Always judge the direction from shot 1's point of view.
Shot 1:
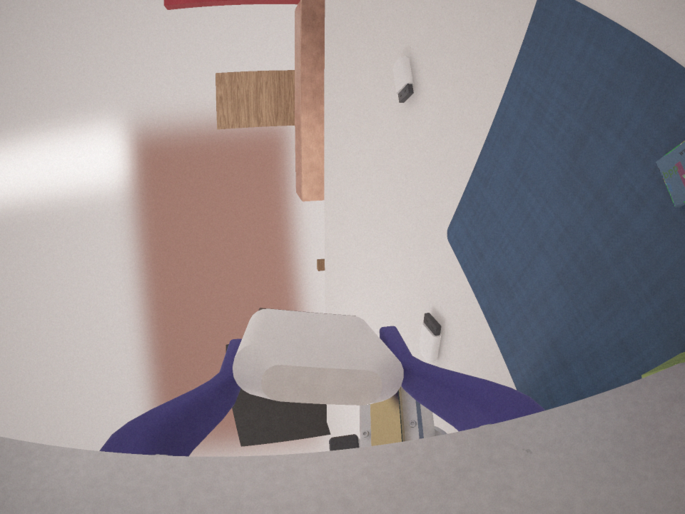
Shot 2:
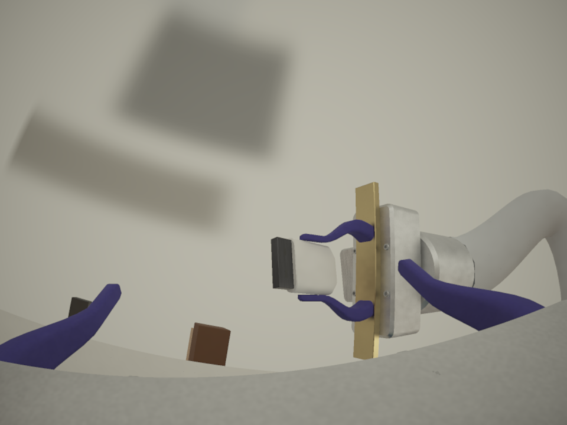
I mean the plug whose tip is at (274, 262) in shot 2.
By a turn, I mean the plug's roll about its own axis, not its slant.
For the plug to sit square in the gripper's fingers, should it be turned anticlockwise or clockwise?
Anticlockwise

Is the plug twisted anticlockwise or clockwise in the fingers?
Clockwise
